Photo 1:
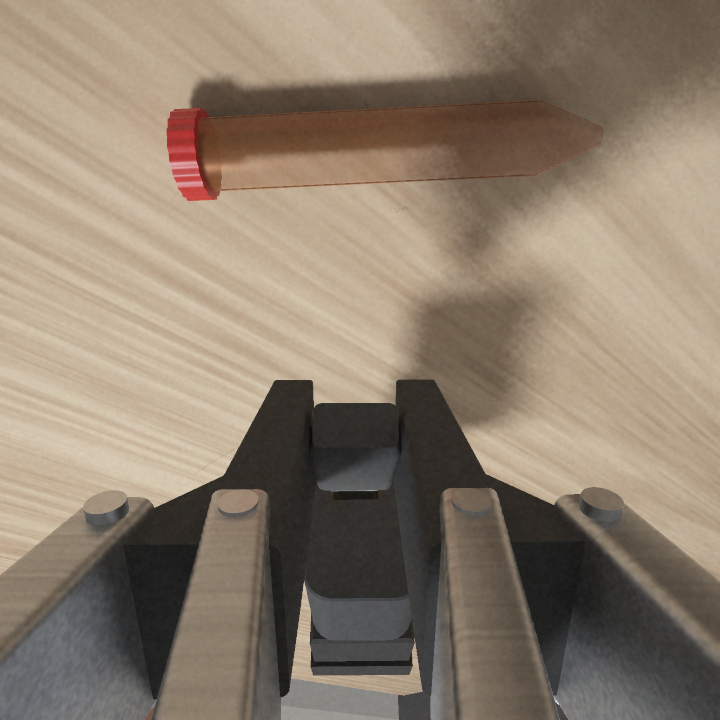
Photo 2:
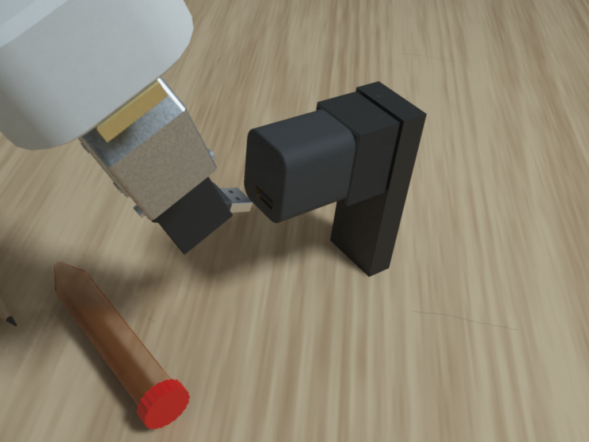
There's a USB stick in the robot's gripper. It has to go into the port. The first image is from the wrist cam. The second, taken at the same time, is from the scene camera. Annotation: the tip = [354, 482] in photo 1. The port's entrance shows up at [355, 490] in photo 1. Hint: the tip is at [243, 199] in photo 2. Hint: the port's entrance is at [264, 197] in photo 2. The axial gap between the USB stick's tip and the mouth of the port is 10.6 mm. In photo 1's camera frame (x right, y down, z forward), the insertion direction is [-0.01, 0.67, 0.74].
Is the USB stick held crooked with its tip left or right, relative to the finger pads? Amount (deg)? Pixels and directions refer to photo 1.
0°

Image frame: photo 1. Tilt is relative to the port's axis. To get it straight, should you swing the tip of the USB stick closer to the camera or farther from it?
closer

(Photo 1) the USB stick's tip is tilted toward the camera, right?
no

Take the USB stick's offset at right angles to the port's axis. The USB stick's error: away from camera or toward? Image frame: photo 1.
Toward the camera.

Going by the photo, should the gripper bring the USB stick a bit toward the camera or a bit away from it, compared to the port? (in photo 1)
A bit away from the camera, 3.2 mm.
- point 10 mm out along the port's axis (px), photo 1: [355, 472]
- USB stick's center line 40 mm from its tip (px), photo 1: [355, 434]
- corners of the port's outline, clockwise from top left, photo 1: [332, 482], [378, 482], [379, 499], [331, 499]
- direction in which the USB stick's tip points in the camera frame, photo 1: [-0.02, 0.43, 0.90]
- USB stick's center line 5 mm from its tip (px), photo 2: [234, 199]
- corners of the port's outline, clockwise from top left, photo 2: [256, 184], [272, 200], [271, 210], [255, 194]
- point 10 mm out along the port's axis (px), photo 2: [244, 204]
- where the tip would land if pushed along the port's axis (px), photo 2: [265, 192]
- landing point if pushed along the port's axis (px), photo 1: [354, 501]
